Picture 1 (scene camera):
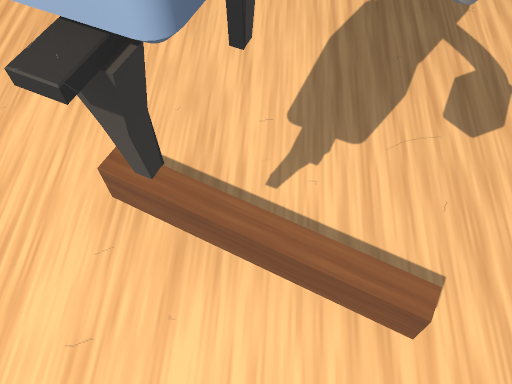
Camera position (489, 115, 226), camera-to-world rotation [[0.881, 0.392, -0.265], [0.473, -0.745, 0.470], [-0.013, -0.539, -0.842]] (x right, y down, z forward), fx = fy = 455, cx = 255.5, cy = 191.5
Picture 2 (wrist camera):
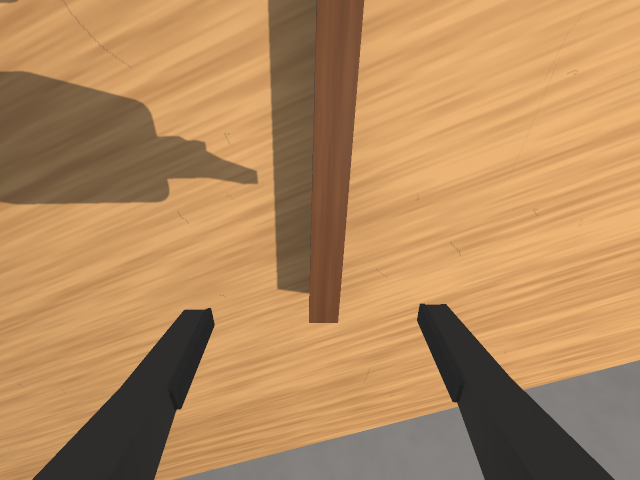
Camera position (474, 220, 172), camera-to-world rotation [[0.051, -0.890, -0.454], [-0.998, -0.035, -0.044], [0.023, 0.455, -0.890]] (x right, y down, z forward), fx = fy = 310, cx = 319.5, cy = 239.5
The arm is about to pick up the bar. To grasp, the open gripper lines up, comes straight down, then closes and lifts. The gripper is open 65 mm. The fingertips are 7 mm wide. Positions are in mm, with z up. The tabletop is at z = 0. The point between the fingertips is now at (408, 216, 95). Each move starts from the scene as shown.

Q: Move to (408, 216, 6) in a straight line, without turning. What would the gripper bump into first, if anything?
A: Nothing

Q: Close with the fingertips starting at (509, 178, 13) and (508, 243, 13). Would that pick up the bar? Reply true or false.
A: true

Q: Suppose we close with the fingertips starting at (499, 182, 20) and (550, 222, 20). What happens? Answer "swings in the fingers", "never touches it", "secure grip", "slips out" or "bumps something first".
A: slips out

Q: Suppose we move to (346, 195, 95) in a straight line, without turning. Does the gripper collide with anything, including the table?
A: No

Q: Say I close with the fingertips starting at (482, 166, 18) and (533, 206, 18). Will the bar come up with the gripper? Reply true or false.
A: false

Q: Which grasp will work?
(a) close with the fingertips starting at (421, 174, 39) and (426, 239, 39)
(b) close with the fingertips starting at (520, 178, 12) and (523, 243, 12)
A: (b)

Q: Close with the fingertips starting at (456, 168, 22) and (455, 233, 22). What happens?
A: It's held firmly, and lifts cleanly.

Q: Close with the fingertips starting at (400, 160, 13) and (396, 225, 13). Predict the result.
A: It's held firmly, and lifts cleanly.

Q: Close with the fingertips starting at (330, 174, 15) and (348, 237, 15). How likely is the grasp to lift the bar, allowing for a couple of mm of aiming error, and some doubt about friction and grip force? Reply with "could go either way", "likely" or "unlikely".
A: unlikely

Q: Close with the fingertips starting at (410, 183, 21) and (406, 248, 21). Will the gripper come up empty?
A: No

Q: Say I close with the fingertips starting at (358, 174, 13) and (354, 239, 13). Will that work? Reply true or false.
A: true
